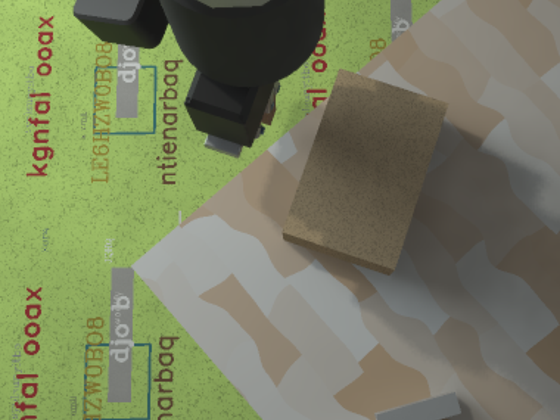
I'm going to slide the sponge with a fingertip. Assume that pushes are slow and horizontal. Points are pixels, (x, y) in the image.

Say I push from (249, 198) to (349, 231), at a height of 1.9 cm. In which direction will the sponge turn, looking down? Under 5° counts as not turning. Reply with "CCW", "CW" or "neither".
CCW
